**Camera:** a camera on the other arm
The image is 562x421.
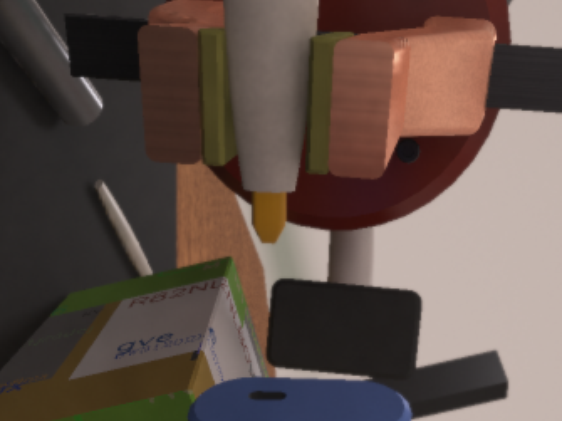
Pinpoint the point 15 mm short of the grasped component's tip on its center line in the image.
(270, 110)
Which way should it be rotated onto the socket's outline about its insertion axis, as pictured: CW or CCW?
CW
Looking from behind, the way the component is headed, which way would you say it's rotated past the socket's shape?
Counterclockwise.
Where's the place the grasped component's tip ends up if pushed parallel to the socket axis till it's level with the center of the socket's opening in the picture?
(275, 354)
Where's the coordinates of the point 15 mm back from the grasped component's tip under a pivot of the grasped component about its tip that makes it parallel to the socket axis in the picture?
(260, 109)
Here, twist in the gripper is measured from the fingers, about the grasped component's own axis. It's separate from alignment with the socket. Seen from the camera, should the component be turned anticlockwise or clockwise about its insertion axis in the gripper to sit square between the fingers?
Clockwise
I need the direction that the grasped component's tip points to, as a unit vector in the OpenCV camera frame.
[-0.06, 0.90, 0.43]
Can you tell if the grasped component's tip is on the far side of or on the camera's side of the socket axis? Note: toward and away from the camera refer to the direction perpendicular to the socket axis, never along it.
Far side
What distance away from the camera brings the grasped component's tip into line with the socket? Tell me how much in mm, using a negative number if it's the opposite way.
-10.3
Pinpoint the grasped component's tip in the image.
(268, 242)
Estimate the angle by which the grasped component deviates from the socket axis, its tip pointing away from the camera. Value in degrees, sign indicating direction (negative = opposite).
1.0
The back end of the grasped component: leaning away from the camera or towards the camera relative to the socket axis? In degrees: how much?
1.0° towards
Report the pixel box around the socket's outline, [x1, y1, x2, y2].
[248, 391, 286, 400]
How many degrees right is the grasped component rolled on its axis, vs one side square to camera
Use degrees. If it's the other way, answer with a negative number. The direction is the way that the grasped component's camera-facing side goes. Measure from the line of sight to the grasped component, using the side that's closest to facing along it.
1.4
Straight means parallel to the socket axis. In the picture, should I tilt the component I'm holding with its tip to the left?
No
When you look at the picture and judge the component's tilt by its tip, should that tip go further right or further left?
The tip should go further right.
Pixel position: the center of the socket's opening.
(267, 395)
